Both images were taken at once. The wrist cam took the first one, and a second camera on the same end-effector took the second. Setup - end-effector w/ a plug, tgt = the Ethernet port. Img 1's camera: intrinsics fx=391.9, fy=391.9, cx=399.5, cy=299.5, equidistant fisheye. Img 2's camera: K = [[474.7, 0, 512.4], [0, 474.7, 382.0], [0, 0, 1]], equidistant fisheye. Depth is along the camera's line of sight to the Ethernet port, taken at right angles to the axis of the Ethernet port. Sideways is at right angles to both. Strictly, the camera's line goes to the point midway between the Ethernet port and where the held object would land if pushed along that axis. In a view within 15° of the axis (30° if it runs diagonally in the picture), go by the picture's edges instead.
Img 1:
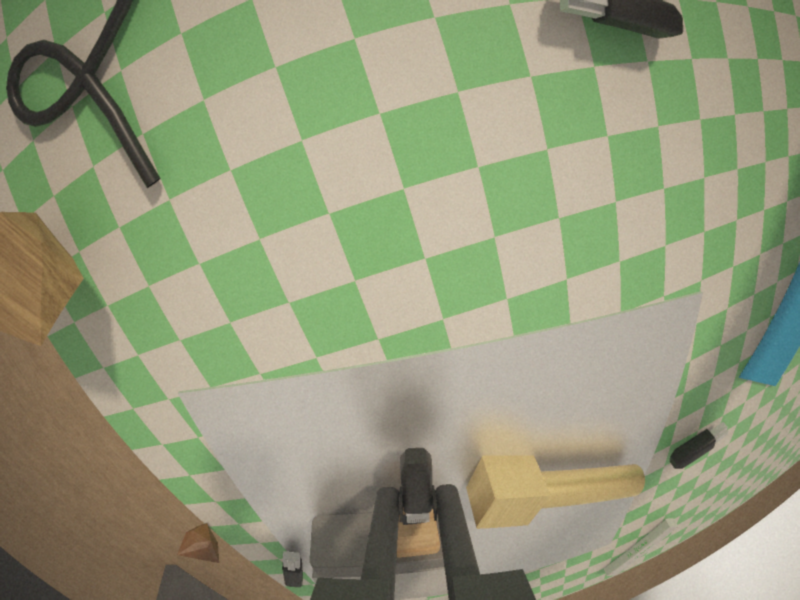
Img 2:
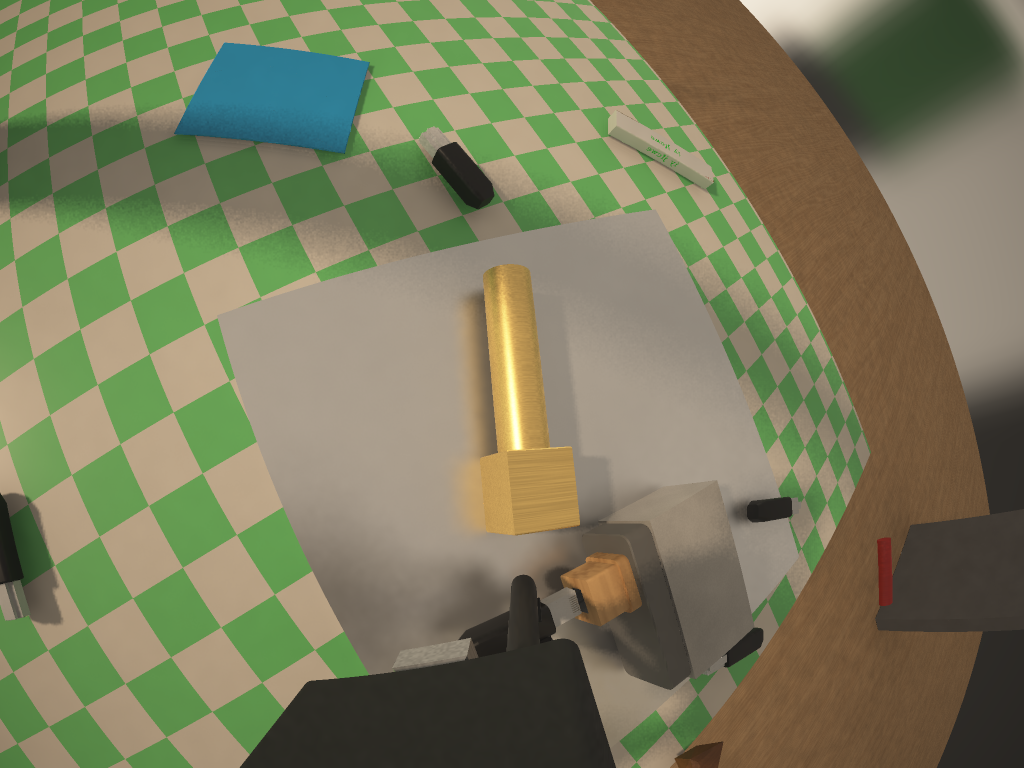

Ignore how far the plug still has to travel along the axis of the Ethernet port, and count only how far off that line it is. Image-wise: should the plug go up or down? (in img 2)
Down
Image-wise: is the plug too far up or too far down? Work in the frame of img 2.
Too far up
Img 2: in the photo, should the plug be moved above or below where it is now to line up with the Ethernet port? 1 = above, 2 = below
2
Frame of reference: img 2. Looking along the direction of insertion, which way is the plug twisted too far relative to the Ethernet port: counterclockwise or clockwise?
clockwise
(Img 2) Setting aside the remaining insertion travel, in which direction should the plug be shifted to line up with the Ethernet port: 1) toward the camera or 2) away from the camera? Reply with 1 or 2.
2
